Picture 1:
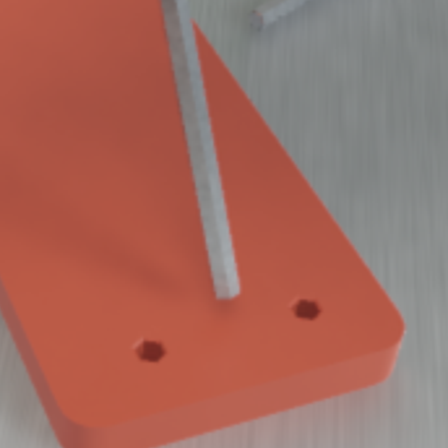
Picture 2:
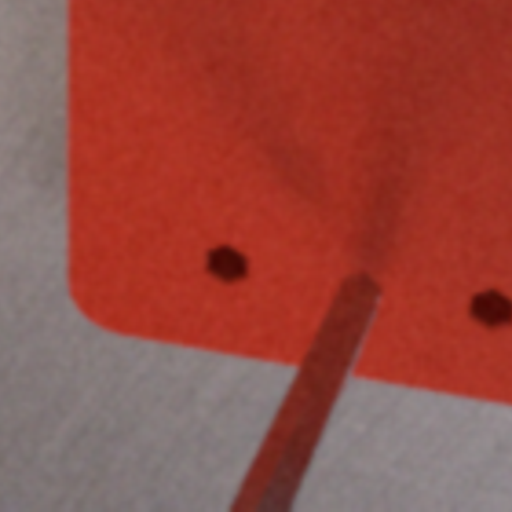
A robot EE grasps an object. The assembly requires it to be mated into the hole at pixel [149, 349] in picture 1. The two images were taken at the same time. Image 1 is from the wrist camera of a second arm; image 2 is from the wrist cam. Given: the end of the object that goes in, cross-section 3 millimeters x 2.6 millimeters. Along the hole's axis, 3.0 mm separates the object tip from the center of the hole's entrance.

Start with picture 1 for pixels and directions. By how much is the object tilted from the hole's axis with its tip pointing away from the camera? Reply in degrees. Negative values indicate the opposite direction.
-19

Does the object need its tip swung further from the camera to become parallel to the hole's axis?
Yes

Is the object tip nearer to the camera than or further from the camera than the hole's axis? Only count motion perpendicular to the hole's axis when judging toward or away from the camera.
Further

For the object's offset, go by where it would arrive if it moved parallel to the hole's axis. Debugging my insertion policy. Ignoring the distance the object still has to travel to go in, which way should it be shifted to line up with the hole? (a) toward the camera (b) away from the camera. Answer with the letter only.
a

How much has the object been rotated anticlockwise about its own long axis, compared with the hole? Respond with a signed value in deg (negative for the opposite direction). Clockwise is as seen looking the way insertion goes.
-7

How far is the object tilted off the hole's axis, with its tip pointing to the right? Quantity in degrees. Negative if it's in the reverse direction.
16

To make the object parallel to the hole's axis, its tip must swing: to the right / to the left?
Left

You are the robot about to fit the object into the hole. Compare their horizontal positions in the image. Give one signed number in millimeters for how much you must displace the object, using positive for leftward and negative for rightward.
+7 mm

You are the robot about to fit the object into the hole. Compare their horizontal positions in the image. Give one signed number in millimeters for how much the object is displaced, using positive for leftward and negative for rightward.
-7 mm
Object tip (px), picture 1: (226, 294)
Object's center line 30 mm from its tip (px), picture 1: (176, 22)
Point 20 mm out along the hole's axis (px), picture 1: (163, 212)
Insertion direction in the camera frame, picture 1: [-0.01, 0.69, 0.73]
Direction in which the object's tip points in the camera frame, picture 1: [0.21, 0.88, 0.42]
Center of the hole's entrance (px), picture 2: (226, 265)
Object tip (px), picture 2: (361, 292)
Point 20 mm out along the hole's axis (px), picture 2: (182, 487)
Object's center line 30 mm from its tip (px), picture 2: (286, 457)
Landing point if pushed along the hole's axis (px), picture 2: (364, 262)
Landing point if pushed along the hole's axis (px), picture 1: (223, 313)
